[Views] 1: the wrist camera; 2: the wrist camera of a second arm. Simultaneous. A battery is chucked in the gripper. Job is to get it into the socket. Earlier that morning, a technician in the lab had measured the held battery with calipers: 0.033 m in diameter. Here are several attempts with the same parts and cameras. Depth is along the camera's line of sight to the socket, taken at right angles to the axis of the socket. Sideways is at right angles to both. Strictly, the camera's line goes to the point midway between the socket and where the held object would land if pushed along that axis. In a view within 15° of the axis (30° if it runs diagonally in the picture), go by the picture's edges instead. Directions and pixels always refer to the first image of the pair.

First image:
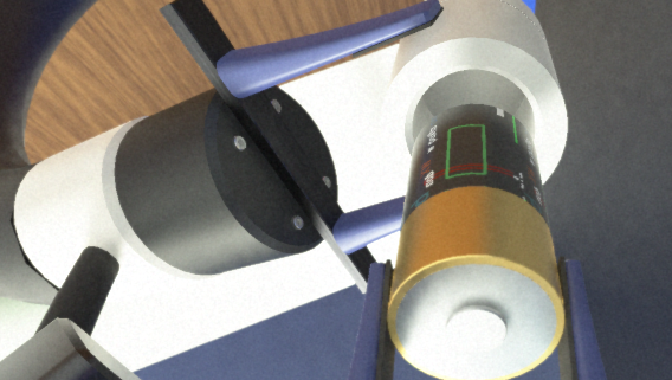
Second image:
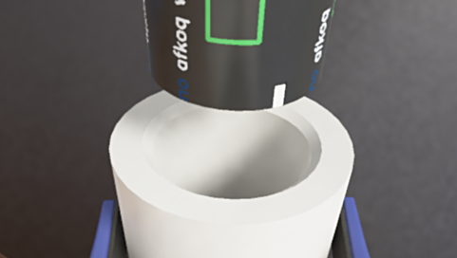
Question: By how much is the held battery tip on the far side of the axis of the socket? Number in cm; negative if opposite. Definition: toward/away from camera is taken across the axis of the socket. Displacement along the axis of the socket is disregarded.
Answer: 0.00
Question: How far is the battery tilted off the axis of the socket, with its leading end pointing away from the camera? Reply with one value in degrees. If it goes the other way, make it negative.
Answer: 0
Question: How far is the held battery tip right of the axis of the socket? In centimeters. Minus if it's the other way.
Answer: 0.00
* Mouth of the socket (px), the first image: (473, 134)

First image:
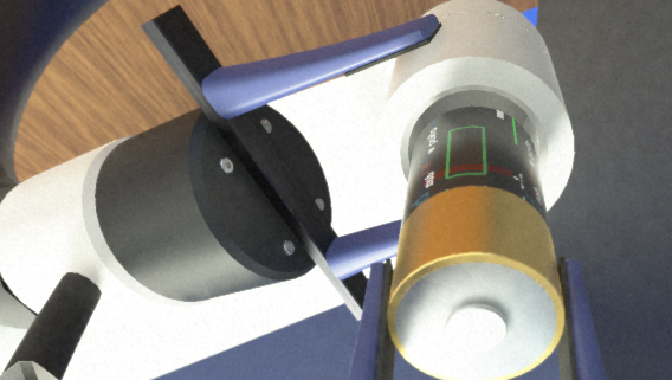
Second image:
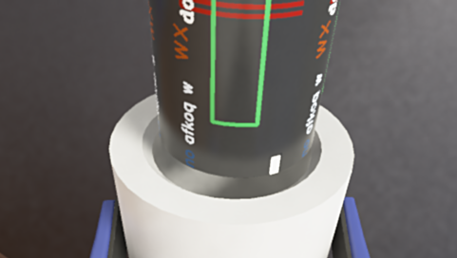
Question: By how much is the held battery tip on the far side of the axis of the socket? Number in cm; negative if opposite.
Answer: 0.08
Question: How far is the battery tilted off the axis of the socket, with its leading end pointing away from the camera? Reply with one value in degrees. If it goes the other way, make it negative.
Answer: 0
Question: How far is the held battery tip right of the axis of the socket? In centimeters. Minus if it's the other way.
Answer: 0.00
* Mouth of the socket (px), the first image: (474, 158)

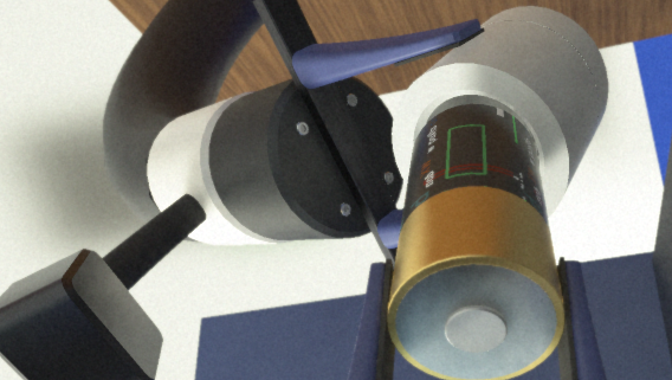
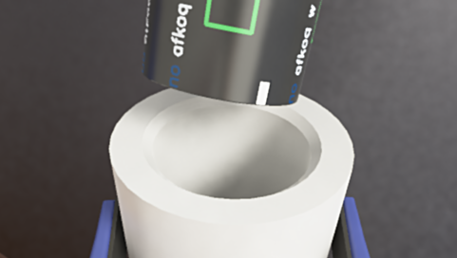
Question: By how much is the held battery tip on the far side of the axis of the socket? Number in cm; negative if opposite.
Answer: -0.54
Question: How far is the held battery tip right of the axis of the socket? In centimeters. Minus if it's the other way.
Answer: 0.02
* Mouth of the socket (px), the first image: (476, 159)

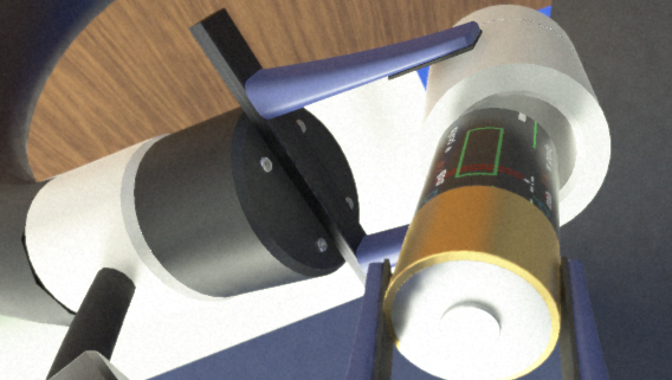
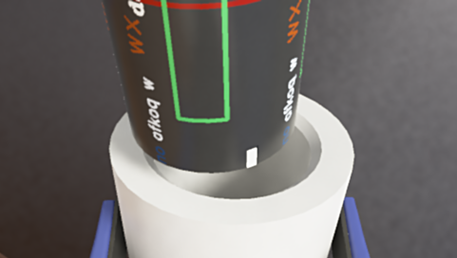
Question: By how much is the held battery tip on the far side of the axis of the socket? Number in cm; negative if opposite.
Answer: -0.30
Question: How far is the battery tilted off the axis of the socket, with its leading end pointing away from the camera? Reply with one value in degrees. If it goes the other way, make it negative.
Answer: 1
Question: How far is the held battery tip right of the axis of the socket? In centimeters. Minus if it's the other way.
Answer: -0.52
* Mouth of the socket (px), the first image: (514, 160)

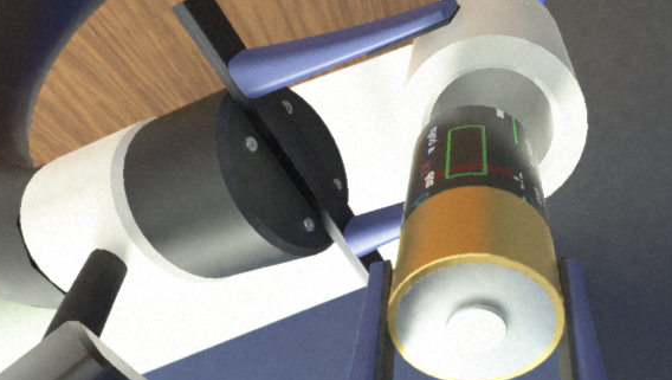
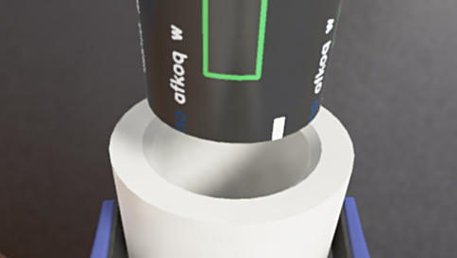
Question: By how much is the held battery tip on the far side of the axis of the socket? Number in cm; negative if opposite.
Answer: 0.17
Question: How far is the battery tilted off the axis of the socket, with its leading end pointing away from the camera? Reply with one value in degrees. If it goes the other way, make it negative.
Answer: 0
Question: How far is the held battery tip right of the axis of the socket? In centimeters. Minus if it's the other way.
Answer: -0.51
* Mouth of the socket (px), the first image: (491, 134)

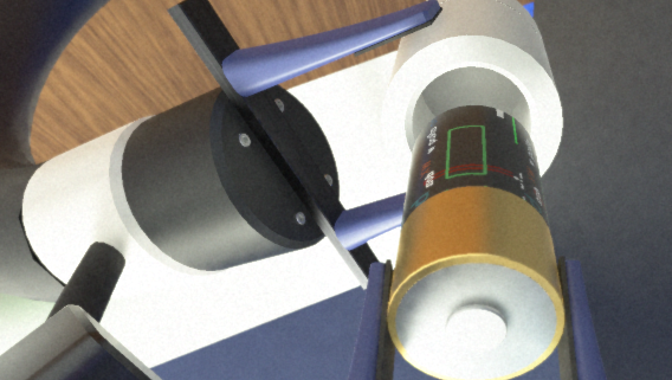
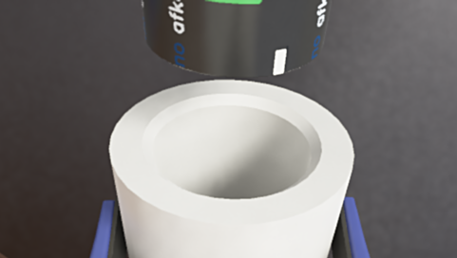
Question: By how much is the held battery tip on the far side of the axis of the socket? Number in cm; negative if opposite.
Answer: -0.07
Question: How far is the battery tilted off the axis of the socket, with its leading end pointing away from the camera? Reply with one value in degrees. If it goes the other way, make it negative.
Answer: 0
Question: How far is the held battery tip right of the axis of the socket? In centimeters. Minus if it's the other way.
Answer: 0.05
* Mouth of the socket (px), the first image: (471, 129)
